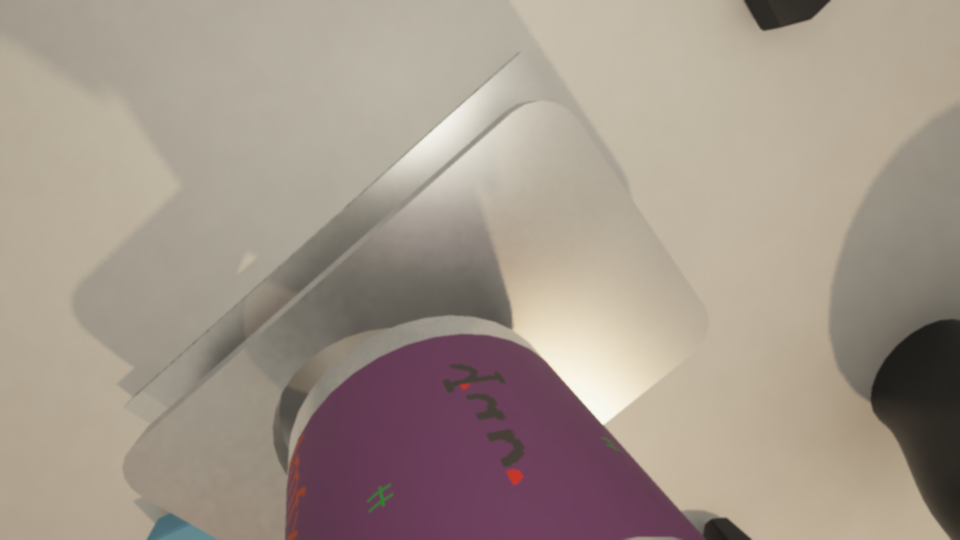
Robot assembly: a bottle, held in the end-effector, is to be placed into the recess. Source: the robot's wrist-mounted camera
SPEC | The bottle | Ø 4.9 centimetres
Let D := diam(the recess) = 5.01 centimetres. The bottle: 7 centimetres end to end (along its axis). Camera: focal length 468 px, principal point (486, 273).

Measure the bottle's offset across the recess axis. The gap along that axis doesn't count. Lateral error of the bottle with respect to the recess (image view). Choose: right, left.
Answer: Right
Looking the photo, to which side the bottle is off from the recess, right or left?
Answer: Right
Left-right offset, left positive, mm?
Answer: -7 mm
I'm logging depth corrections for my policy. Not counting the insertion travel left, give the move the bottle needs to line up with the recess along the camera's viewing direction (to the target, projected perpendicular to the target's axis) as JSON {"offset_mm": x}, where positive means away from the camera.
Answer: {"offset_mm": 10}
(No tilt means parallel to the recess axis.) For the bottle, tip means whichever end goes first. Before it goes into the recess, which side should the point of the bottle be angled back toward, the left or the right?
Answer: It should be angled back toward the right.
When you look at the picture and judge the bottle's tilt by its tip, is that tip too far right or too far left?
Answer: The tip is too far left.
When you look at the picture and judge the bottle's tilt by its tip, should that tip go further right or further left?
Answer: The tip should go further right.
